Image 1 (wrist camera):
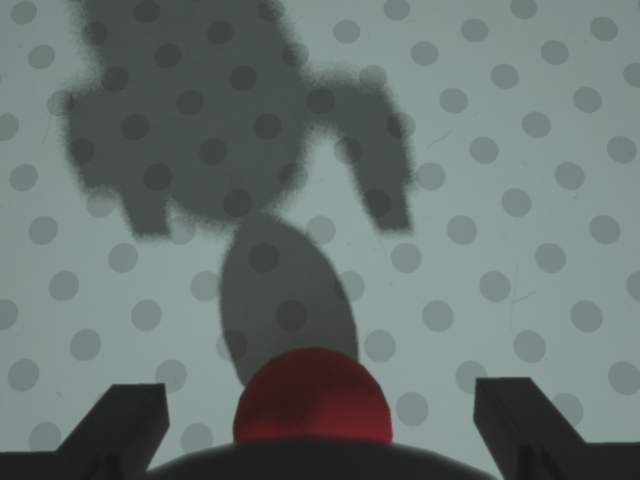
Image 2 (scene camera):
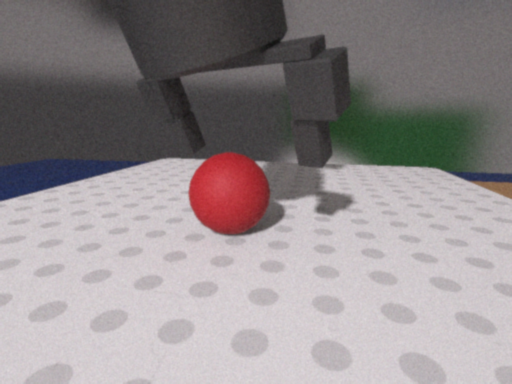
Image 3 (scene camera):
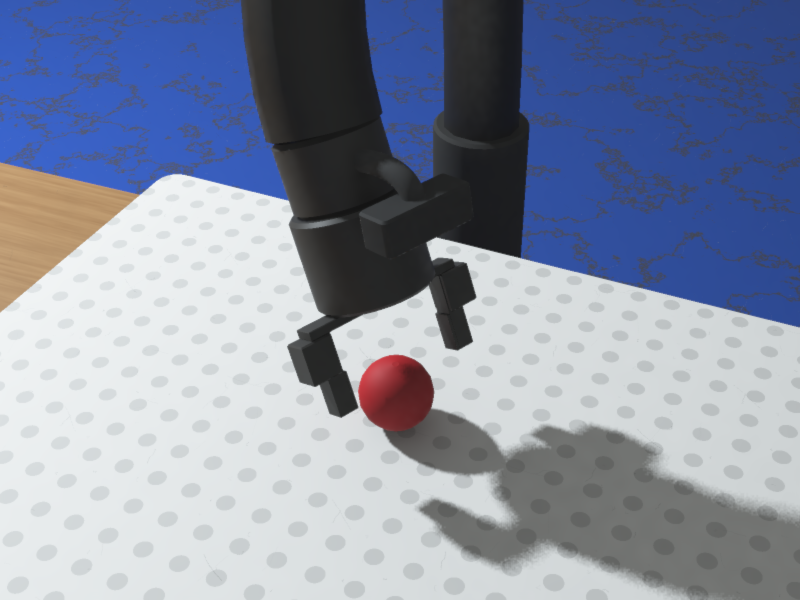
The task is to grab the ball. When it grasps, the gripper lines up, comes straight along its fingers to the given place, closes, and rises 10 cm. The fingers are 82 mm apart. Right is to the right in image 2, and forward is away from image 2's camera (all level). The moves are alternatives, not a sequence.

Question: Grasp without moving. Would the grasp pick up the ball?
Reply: No

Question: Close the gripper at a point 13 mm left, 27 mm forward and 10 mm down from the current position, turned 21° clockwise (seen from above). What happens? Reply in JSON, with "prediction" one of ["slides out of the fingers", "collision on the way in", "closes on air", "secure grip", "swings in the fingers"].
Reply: {"prediction": "collision on the way in"}

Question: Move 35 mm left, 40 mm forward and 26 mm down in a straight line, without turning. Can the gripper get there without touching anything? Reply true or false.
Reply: false
